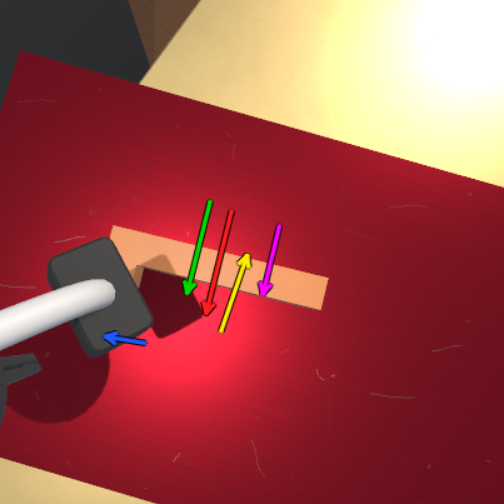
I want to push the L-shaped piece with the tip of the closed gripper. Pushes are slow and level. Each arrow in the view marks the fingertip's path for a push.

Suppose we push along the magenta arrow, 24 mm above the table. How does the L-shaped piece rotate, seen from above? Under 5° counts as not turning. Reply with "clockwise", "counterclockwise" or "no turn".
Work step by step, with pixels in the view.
The push goes from (279, 225) to (263, 293).
In the view, it goes mostly down.
The center of mass is at (190, 276).
The push's line passes right of the center of mass.
Pushing down, right of the center of mass, turns it clockwise.
Answer: clockwise
